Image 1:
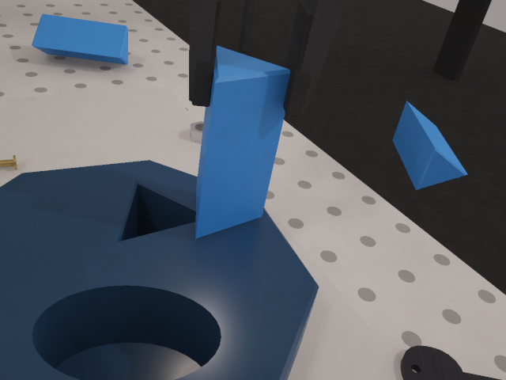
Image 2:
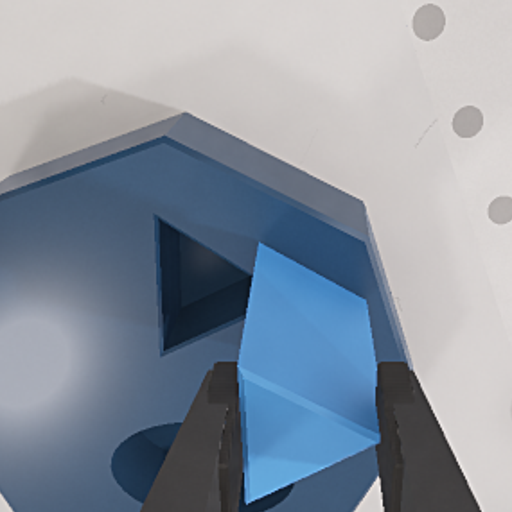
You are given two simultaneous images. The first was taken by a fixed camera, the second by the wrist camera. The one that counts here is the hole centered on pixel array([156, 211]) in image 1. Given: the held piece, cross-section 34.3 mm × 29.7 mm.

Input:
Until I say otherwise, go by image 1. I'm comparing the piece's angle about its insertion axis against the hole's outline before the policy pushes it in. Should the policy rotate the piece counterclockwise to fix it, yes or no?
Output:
No.
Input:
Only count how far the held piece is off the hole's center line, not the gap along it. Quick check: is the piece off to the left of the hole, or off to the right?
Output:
It's off to the right.
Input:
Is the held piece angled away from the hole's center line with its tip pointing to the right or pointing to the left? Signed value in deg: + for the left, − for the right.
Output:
1
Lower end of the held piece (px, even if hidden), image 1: (217, 215)
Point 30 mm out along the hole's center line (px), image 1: (158, 152)
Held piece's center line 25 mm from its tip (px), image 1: (225, 169)
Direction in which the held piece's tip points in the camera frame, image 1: [-0.16, 0.80, 0.58]
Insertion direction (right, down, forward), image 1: [-0.15, 0.81, 0.57]
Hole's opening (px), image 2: (201, 292)
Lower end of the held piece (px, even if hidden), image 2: (296, 298)
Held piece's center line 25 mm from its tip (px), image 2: (294, 338)
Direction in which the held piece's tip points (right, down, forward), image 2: [0.00, -0.53, 0.85]
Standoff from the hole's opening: 0.4 mm
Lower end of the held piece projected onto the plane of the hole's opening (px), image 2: (296, 298)
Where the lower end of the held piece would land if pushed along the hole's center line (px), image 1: (217, 216)
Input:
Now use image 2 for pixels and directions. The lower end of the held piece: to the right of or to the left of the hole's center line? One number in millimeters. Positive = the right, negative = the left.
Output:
26.4
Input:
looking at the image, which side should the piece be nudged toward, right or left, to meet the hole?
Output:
left
